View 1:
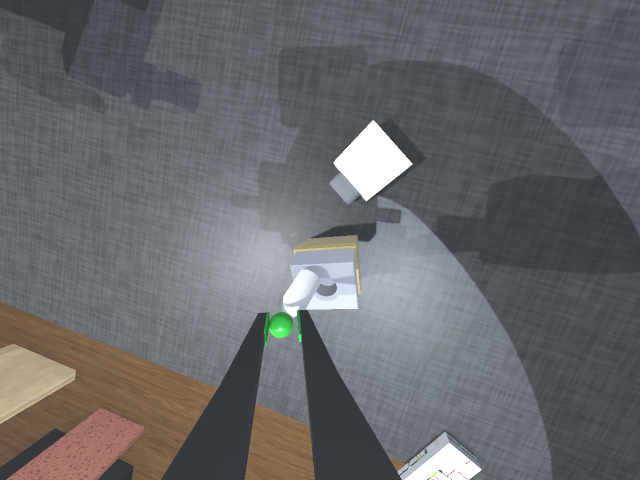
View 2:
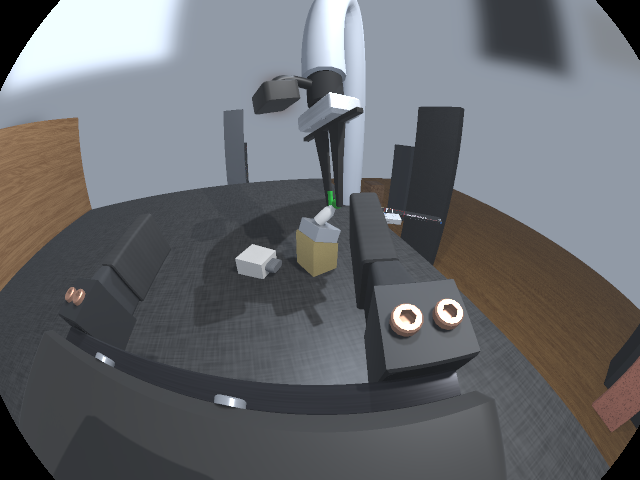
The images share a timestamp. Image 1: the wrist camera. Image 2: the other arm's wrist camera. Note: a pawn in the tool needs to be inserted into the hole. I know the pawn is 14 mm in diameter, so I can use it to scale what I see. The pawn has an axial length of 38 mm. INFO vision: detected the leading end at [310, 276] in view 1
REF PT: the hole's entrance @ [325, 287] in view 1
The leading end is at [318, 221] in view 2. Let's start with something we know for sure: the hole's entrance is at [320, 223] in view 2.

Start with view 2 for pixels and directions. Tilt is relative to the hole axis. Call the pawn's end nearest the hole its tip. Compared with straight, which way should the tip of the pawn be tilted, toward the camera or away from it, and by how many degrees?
Toward the camera, 7°

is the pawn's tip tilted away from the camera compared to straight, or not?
yes
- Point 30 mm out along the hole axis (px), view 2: [327, 200]
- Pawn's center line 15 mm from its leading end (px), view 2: [326, 213]
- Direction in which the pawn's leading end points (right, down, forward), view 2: [-0.70, 0.64, 0.31]
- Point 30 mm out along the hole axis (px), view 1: [318, 324]

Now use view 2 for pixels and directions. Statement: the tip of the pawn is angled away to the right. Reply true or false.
false

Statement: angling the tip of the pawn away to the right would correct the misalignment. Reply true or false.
true
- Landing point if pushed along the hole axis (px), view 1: [311, 273]
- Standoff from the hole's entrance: 3.2 mm
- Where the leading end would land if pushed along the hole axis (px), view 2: [317, 224]

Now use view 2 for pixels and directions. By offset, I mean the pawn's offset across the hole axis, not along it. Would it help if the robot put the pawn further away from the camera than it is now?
Yes

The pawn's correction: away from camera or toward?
Away from the camera.
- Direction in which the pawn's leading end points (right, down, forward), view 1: [0.45, -0.68, 0.58]

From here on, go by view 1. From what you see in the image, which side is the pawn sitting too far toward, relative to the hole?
The left

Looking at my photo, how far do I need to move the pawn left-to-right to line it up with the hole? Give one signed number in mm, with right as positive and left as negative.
+10.1 mm

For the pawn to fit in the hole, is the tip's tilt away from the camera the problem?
No

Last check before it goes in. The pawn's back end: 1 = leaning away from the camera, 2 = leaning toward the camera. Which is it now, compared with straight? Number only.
1
